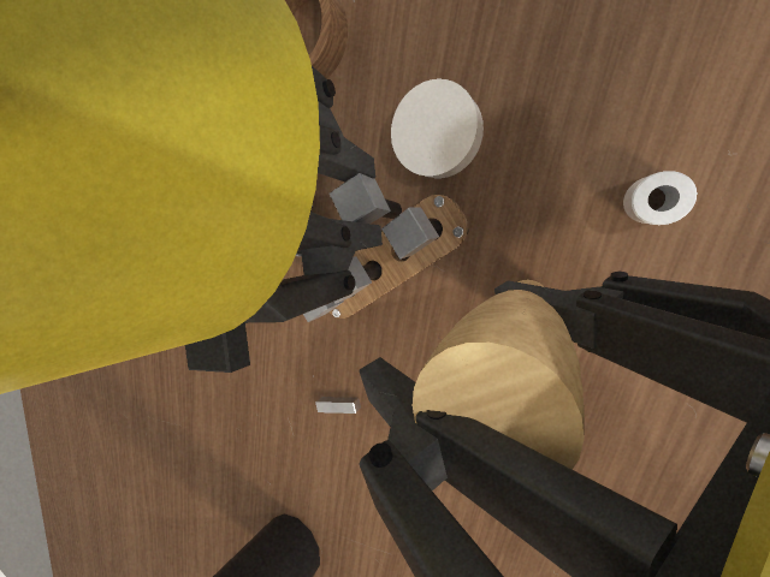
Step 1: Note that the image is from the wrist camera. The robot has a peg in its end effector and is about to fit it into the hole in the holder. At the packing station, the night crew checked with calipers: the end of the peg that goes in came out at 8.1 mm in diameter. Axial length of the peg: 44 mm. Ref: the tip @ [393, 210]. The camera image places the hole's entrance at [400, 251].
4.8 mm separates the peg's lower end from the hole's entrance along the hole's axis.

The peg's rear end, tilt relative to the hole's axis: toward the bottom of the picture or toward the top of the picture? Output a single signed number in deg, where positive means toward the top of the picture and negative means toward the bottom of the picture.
4

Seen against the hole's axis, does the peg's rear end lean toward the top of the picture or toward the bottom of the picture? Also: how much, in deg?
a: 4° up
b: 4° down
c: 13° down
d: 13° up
a

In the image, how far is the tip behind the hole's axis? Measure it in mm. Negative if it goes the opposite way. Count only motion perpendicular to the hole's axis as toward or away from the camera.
-1.3

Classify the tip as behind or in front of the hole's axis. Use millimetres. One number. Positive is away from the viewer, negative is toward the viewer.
-1.3

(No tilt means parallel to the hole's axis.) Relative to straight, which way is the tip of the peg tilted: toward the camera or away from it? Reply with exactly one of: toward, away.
away

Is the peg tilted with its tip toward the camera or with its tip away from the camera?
It's tilted 4° with its tip away from the camera.
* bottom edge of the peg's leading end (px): [394, 218]
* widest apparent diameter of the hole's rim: 22 px
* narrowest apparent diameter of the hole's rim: 20 px
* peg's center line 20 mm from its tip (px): [377, 206]
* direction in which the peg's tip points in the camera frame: [0.37, -0.12, 0.92]
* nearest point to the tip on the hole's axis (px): [397, 252]
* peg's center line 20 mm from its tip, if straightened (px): [374, 210]
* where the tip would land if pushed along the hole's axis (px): [397, 210]
